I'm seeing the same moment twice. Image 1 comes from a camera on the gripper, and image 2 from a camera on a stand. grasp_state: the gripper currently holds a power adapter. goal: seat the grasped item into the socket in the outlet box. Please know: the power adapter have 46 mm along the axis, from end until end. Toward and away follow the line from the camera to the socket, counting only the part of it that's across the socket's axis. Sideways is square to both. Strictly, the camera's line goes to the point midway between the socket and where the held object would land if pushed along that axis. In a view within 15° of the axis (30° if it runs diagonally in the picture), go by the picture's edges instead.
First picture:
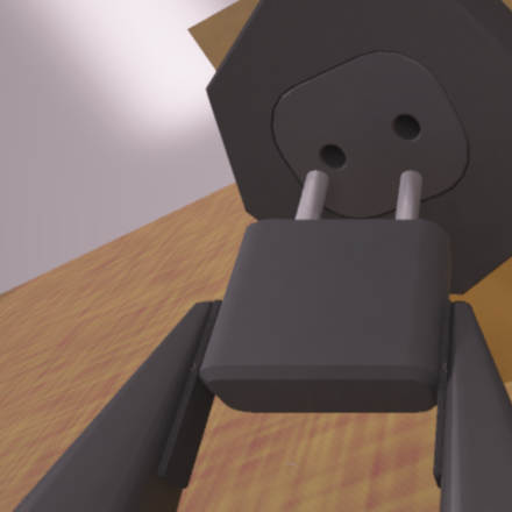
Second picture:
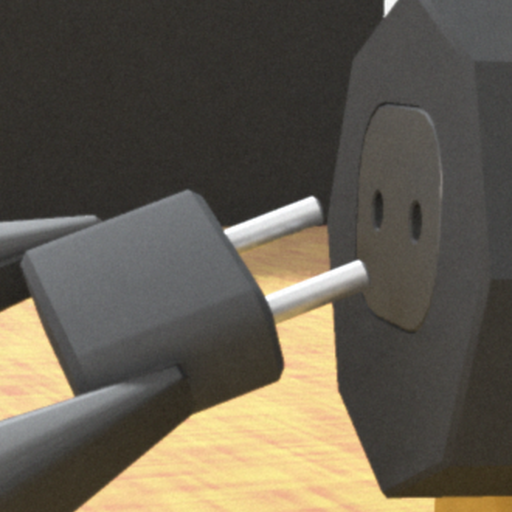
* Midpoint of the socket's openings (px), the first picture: (368, 143)
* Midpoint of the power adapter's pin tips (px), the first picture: (365, 176)
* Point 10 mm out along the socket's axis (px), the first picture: (351, 164)
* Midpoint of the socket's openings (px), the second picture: (395, 215)
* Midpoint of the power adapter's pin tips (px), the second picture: (342, 240)
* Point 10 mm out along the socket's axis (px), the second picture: (332, 215)
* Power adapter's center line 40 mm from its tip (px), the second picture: (97, 335)
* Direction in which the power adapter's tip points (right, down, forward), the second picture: [0.93, -0.36, 0.09]
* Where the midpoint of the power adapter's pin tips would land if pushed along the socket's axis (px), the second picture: (394, 241)
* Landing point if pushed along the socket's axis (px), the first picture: (378, 158)
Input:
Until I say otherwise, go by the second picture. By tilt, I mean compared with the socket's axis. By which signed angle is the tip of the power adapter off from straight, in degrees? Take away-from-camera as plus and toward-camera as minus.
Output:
-2.8°
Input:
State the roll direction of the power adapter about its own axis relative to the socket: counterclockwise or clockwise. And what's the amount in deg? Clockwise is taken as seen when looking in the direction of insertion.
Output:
Clockwise, 26.3°
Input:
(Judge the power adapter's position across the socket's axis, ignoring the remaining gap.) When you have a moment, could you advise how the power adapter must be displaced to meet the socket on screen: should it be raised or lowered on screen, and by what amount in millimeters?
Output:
Raised, 3.8 mm
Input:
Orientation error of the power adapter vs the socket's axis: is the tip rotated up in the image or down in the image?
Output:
Up
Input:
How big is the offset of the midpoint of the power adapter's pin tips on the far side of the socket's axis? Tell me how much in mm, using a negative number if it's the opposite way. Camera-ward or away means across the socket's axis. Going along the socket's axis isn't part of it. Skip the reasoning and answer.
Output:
0.3
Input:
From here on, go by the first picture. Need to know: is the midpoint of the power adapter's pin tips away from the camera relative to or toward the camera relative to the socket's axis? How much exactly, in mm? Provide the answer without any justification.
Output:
Away, 1.6 mm
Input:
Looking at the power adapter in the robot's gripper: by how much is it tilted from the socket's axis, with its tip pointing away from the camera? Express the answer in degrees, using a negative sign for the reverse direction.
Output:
-10.4
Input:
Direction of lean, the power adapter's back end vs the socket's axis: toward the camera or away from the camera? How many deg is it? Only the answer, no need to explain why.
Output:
Away, 10.4°
